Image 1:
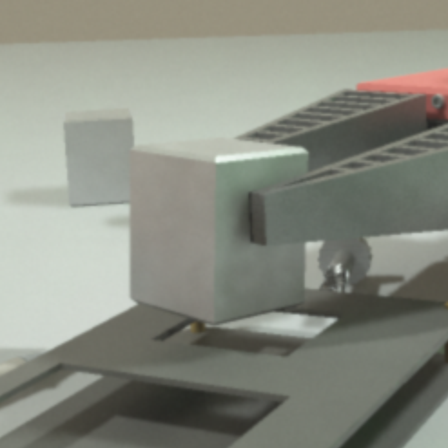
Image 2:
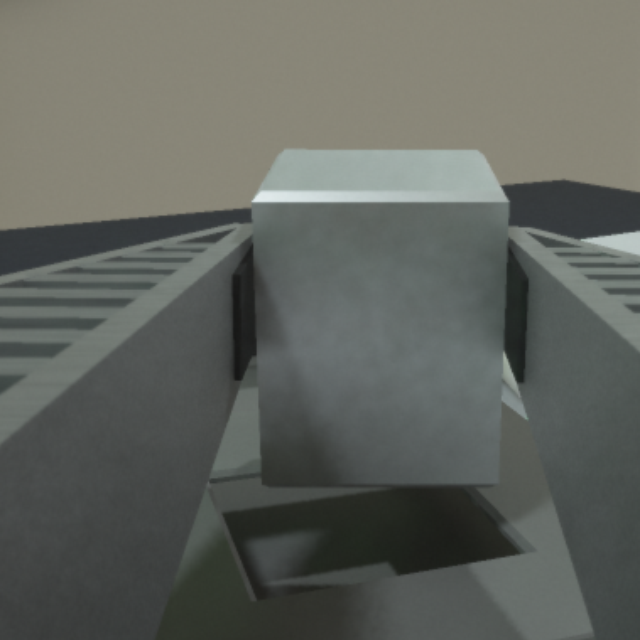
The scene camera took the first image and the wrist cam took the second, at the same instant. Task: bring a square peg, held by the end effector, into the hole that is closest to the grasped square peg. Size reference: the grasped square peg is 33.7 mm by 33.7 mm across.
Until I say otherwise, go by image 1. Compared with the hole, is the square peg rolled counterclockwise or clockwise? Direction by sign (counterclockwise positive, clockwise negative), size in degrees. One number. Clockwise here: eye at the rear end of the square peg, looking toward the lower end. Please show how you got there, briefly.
Across its lower end, its midline runs from (173, 313) to (257, 295)
Matched to the hole, that would run from (189, 317) to (242, 292)
So it's rolled about 19° clockwise
So: -19
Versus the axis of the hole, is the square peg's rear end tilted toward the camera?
No
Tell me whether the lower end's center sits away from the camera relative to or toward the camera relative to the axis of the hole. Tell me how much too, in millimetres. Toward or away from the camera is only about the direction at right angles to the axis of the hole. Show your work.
Image 1: lower end at (216, 304), hole at (250, 325)
Image 2: lower end at (380, 438), hole at (356, 508)
Let g be the gap along the axis, d the offset away from image 1's camera, and s the offset to the right in image 1
s ≈ -9.0 mm
In image 1 it looks 6.2 mm out along the axis: 0.95 g + 0.3 d = 6.2
In image 2 it looks 3.8 mm across the axis (right is positive): 0.71 d - 0.7 s = 3.8
Solving: g = 7.6 mm, d = -3.5 mm
So: 3.5 mm toward
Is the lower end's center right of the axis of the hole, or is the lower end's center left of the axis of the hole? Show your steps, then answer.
Lower end at (216, 304), hole at (250, 325)
Gap along the axis ≈ 7.7 mm
Pushed straight in, it lands at (218, 331)
Its miss has a component of 32.8 px left
Scale that way ≈ 3.63 px/mm
Offset = 32.8 / 3.63 = 9.0 mm
So: Left
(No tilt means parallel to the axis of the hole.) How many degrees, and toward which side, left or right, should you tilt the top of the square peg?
3 degrees, left
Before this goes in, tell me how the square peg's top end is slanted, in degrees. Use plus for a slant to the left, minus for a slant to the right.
-3°
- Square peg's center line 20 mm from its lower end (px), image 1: (217, 232)
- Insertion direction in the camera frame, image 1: [0.05, 0.98, 0.20]
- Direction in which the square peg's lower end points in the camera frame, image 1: [-0.01, 0.99, 0.16]
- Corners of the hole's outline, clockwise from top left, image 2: (207, 474), (427, 445), (528, 549), (257, 596)
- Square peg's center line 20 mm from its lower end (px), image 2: (380, 319)
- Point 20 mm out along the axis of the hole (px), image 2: (356, 383)
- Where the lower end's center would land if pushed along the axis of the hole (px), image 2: (380, 483)
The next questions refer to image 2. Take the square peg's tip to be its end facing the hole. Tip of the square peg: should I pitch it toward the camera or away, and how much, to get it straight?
Toward, 4°
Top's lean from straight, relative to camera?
4° toward the camera.
